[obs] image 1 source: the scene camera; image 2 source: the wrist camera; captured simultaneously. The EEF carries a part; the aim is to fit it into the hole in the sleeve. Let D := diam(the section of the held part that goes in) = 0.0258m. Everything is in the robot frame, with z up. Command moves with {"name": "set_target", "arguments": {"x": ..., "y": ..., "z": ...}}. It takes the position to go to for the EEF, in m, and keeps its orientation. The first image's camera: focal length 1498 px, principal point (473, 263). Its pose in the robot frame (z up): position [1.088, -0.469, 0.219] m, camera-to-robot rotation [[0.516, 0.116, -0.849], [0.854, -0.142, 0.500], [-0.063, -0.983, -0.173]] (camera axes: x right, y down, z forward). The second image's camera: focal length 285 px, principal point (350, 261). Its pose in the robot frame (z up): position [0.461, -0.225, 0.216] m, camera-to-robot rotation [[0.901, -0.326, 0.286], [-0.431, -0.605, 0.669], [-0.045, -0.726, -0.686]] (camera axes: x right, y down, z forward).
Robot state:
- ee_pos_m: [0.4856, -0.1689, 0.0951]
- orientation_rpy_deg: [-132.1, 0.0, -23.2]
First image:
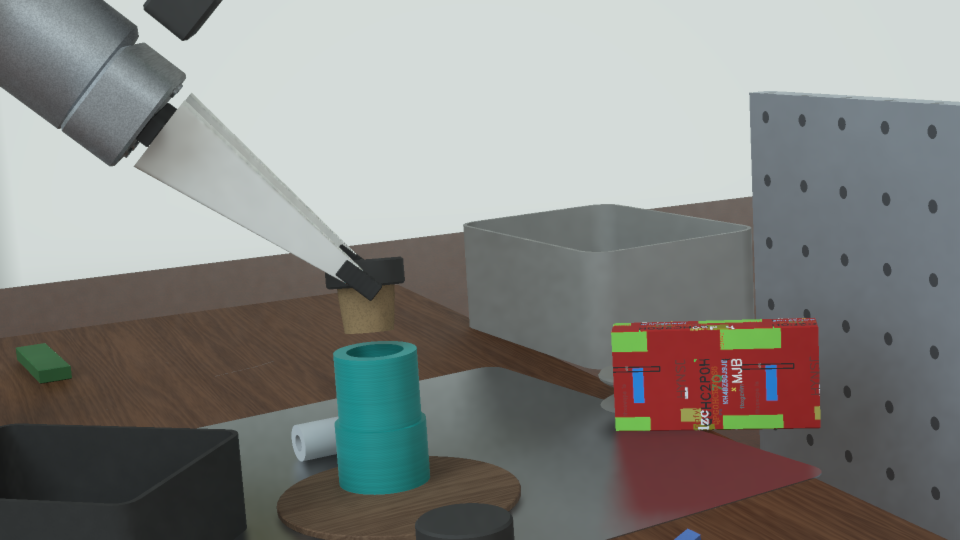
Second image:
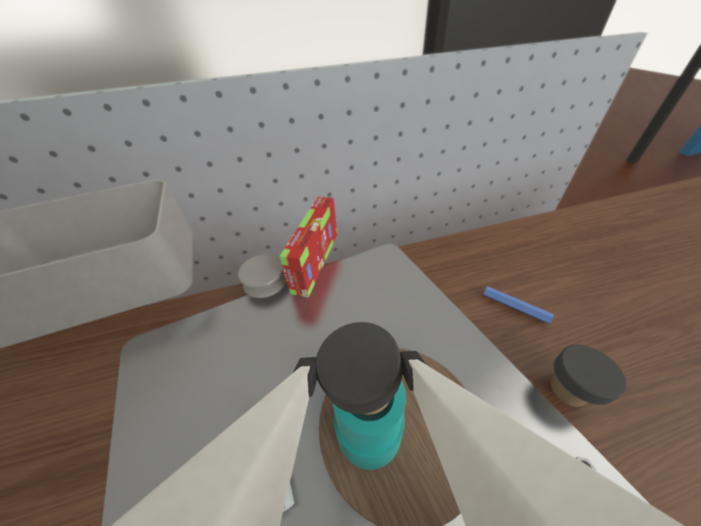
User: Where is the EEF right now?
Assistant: [0.4856, -0.1689, 0.0951]

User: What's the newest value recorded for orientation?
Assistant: [-132.1, 0.0, -23.2]
